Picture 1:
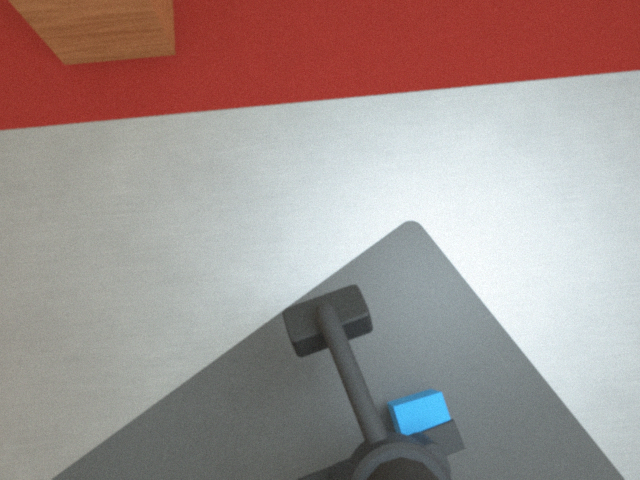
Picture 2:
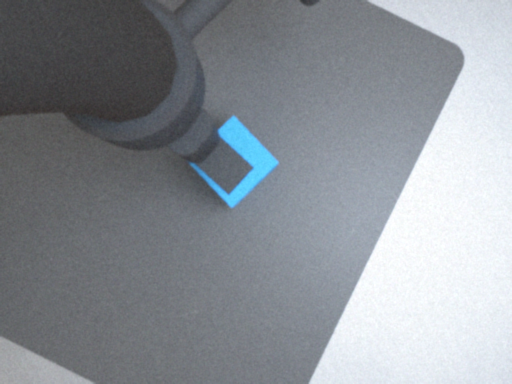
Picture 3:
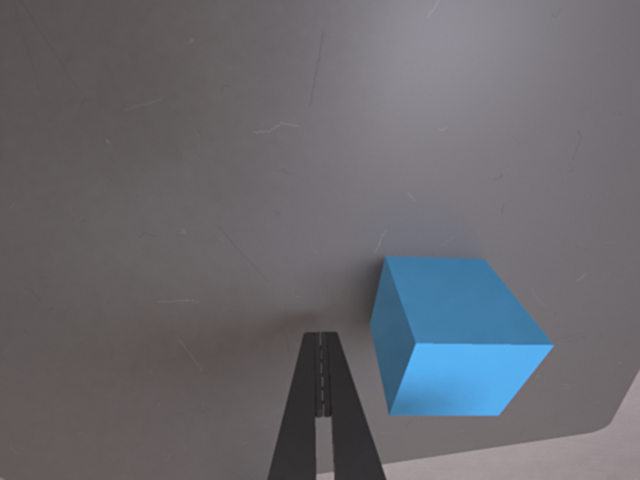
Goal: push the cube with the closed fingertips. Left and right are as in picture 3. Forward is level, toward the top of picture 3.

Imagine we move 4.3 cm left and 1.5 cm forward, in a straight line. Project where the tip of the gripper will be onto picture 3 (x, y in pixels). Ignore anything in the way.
(207, 311)

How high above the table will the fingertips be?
1.5 cm

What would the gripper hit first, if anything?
Nothing
